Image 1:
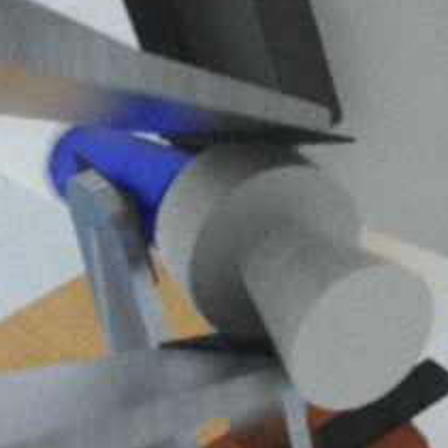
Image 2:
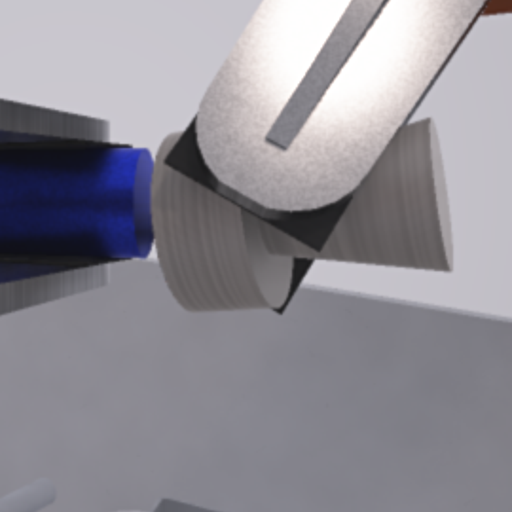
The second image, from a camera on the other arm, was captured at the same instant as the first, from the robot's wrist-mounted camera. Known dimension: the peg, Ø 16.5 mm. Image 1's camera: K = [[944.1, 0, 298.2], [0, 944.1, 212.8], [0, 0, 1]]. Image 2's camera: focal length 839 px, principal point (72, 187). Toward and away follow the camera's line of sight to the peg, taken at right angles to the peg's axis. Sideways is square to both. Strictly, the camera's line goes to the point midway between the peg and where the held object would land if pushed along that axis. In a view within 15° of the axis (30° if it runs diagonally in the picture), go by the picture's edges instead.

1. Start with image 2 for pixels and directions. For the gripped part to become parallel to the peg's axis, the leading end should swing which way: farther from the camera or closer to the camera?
Closer
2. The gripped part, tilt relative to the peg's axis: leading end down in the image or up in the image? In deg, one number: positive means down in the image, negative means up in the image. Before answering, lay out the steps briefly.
Leading end at (185, 221)
30 mm back along its center line: (403, 198)
If it were straight, that would be at (406, 225)
The difference has a component of 26.8 px up in the image
At about 7.55 px/mm, that's 26.8 / 7.55 = 3.5 mm
Its tail end leans asin(3.5 / 30) = 7° that way, so its leading end points down in the image
Answer: +7
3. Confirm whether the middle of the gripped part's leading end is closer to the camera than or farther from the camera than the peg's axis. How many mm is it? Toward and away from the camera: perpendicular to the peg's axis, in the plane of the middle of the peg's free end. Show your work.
Image 2: leading end at (185, 221), peg at (145, 203)
Image 1: leading end at (240, 218), peg at (204, 214)
Let g be the gap along the axis, d the offset away from image 2's camera, and s the offset downward in image 2
s ≈ 2.7 mm
In image 2 it looks 5.8 mm out along the axis: 0.98 g + 0.21 d = 5.8
In image 1 it looks -1.5 mm across the axis (down is positive): -0.73 d - 0.69 s = -1.5
Solving: g = 6.0 mm, d = -0.5 mm
Answer: Closer, 0.5 mm
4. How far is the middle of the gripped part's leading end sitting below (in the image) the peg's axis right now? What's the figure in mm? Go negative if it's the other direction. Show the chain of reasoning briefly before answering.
Leading end at (185, 221), peg at (145, 203)
Gap along the axis ≈ 6.0 mm
Pushed straight on, it lands at (145, 221)
Its miss has a component of 18.1 px down in the image
Scale that way ≈ 6.74 px/mm
Offset = 18.1 / 6.74 = 2.7 mm
Answer: +2.7
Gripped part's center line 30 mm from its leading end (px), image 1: (344, 319)
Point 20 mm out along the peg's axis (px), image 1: (274, 244)
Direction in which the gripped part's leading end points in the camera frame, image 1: [-0.47, -0.41, 0.78]
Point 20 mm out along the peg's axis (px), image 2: (284, 204)
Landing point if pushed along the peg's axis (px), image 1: (220, 210)
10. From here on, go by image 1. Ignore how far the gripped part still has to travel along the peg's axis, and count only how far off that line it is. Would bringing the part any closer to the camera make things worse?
No
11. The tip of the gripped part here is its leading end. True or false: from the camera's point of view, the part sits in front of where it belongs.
False
